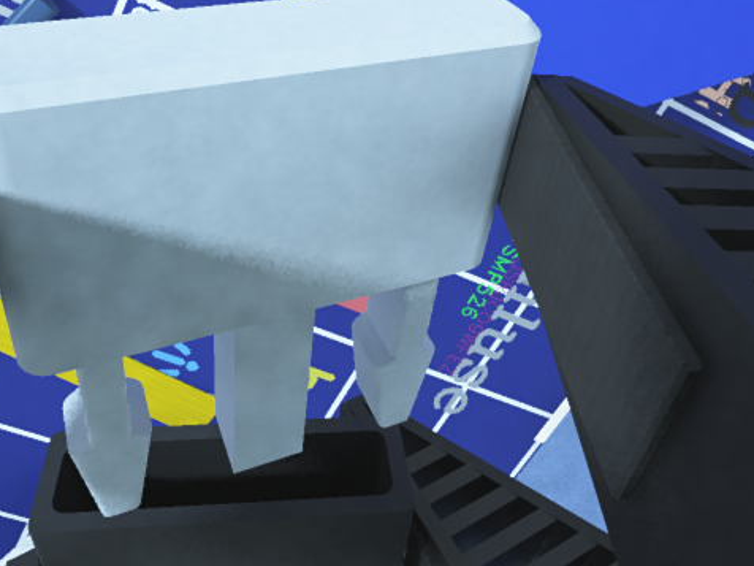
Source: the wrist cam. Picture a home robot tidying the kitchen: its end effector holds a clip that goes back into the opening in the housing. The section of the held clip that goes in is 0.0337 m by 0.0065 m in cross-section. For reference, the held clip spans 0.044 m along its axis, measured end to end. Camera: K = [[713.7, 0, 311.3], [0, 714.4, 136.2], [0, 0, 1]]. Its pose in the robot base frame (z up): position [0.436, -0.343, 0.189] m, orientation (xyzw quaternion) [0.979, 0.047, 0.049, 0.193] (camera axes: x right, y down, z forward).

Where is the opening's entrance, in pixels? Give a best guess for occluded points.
[225, 469]

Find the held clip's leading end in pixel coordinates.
[257, 435]

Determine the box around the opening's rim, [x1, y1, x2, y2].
[48, 429, 394, 514]

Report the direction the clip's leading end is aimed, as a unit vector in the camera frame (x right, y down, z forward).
[-0.06, 0.83, 0.55]

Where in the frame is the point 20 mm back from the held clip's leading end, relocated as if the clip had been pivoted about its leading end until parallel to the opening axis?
[251, 288]

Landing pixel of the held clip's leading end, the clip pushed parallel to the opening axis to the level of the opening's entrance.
[259, 480]

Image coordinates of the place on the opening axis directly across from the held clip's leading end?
[222, 424]

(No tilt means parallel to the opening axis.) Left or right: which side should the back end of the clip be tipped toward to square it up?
Left

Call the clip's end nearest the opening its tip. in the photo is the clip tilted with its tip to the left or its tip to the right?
left

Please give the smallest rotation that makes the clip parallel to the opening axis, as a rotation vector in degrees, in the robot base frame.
[0, -1, 3]

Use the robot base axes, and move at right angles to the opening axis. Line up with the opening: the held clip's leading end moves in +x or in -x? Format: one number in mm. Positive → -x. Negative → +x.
4

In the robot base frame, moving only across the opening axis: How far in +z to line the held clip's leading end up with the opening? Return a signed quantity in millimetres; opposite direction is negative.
-1

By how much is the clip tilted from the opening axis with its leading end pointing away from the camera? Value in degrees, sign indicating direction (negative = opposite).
1

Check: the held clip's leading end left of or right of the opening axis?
right

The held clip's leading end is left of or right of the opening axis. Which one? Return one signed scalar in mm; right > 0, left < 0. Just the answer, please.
3

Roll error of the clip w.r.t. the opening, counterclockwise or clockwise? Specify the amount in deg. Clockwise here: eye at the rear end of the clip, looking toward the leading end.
17° counterclockwise

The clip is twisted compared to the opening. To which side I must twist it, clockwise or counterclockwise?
Clockwise

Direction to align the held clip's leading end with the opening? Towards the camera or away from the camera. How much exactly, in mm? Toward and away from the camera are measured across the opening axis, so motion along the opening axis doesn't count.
2 mm away

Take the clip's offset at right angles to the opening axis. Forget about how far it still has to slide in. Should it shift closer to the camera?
No

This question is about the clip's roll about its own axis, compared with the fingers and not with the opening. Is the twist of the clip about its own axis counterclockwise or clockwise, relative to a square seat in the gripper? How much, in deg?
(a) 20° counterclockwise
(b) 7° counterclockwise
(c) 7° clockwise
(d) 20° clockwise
a

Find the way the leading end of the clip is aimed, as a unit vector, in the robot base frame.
[0.06, -0.98, -0.20]
